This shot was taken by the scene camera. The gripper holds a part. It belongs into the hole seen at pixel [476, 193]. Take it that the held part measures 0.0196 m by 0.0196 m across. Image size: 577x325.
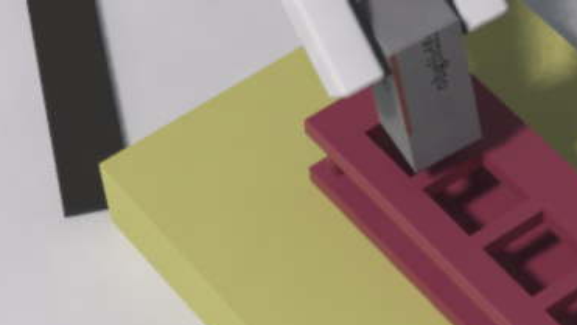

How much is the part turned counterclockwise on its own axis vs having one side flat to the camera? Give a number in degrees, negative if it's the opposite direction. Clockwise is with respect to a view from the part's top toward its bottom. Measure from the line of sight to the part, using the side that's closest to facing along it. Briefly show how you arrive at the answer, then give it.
Across its bottom, its midline runs from (400,147) to (461,114)
Square to the camera, that would run from (397,138) to (465,123)
So it's rolled about 19° counterclockwise
=> 19

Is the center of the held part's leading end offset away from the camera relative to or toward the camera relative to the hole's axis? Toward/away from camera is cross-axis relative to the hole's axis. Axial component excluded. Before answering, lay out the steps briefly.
Bottom at (431,131), hole at (476,193)
Gap along the axis ≈ 7.6 mm
Pushed straight in, it lands at (431,150)
Its miss has a component of 44.6 px away from the camera
Scale that way ≈ 2.95 px/mm
Offset = 44.6 / 2.95 = 15.1 mm
=> Away

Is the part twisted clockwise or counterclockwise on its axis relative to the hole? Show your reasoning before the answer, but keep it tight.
Across its bottom, its midline runs from (400,147) to (461,114)
Matched to the hole, that would run from (403,150) to (458,111)
So it's rolled about 9° clockwise
=> Clockwise

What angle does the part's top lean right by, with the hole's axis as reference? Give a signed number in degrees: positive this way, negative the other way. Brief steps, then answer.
Bottom at (431,131)
30 mm back along its center line: (415,60)
If it were straight, that would be at (427,51)
The difference has a component of 12.4 px left
At about 4.02 px/mm, that's 12.4 / 4.02 = 3.1 mm
Its top leans asin(3.1 / 30) = 6° that way, so its bottom points right
=> -6

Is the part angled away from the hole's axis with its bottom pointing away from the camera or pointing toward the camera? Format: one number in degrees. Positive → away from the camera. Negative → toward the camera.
5

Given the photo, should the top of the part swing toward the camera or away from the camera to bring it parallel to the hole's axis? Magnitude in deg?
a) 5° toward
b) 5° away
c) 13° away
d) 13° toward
b

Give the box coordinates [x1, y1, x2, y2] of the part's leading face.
[384, 91, 478, 171]

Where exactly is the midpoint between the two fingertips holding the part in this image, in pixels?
(419,55)

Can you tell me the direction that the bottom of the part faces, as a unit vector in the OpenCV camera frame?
[0.17, 0.49, 0.86]
